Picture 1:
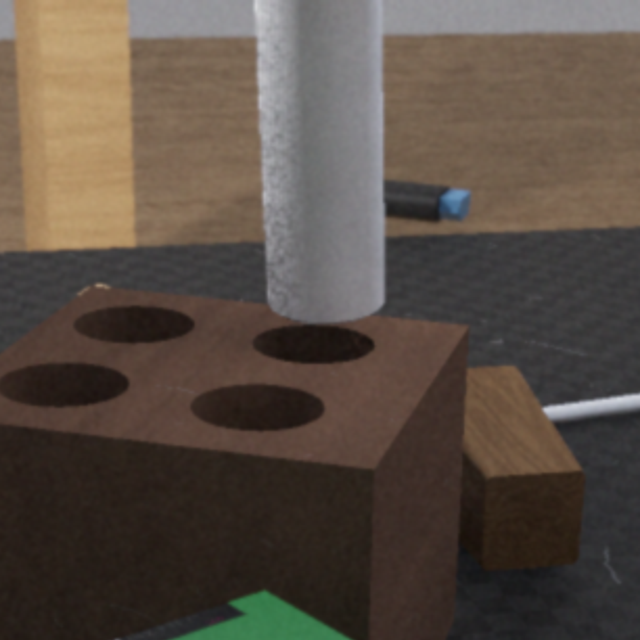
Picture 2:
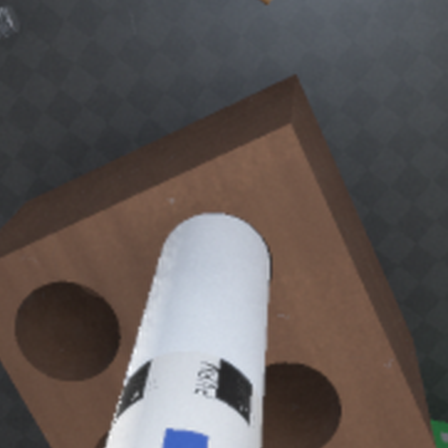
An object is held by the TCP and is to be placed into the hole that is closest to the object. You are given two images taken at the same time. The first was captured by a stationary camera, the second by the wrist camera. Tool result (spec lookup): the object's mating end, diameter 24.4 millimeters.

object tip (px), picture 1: (326, 304)
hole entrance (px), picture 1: (313, 343)
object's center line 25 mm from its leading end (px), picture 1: (323, 189)
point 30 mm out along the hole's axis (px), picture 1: (315, 203)
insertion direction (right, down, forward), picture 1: [-0.04, 0.89, 0.45]
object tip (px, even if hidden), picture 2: (215, 263)
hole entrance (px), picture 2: (216, 267)
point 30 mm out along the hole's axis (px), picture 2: (204, 313)
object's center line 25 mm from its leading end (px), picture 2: (207, 311)
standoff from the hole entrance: 8 mm
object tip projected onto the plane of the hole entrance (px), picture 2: (218, 253)
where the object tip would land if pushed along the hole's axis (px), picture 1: (325, 340)
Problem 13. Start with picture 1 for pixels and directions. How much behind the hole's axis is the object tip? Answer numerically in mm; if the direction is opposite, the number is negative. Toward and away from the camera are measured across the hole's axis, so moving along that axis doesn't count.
2
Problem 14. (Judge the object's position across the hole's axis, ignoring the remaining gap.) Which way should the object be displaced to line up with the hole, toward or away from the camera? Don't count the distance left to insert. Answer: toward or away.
toward
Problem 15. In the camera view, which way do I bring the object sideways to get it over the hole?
To the left
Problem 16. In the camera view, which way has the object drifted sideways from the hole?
To the right
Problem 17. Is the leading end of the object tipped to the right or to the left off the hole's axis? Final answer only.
right
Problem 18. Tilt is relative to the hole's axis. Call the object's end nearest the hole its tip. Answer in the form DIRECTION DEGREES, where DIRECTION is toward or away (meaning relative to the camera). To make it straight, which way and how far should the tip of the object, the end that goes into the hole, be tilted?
toward 4
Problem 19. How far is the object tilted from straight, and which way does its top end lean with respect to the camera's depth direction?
4 degrees, top end toward the camera
